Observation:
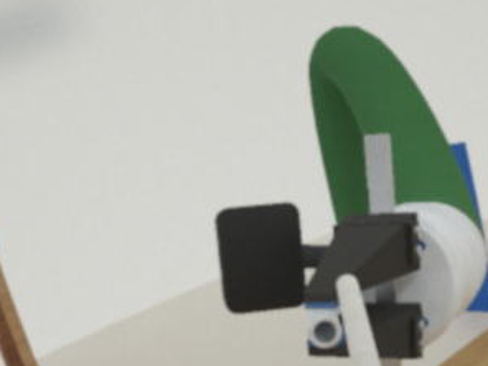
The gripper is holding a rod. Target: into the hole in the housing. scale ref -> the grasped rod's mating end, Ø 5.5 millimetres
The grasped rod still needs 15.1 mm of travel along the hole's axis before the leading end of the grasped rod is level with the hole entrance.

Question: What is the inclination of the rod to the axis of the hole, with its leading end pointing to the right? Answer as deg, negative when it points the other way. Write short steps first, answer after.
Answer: Leading end at (346, 284)
30 mm back along its center line: (360, 339)
If it were straight, that would be at (359, 303)
The difference has a component of 2.1 px to the right
At about 4.72 px/mm, that's 2.1 / 4.72 = 0.4 mm
Its rear end leans asin(0.4 / 30) = 1° that way, so its leading end points to the left
So: -1

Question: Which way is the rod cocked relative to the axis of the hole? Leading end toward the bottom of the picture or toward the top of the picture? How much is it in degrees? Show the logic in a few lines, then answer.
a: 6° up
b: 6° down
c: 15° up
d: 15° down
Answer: Leading end at (346, 284)
30 mm back along its center line: (360, 339)
If it were straight, that would be at (359, 303)
The difference has a component of 37.2 px toward the bottom of the picture
At about 4.67 px/mm, that's 37.2 / 4.67 = 8.0 mm
Its rear end leans asin(8.0 / 30) = 15° that way, so its leading end points toward the top of the picture
So: c

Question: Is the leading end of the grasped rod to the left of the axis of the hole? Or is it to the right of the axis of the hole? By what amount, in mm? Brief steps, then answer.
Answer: Leading end at (346, 284), hole at (325, 332)
Gap along the axis ≈ 15.1 mm
Pushed straight in, it lands at (342, 277)
Its miss has a component of 15.9 px to the right
Scale that way ≈ 3.49 px/mm
Offset = 15.9 / 3.49 = 4.6 mm
So: right, 4.6 mm

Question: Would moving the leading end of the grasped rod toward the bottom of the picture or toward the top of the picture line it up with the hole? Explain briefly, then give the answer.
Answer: Leading end at (346, 284), hole at (325, 332)
Gap along the axis ≈ 15.1 mm
Pushed straight in, it lands at (342, 277)
Its miss has a component of 54.7 px toward the top of the picture
Scale that way ≈ 3.44 px/mm
Offset = 54.7 / 3.44 = 15.9 mm
So: down
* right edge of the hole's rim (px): (336, 332)
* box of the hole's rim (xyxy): [313, 320, 336, 343]
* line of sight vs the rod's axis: 24°
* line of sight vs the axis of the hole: 12°
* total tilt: 15°
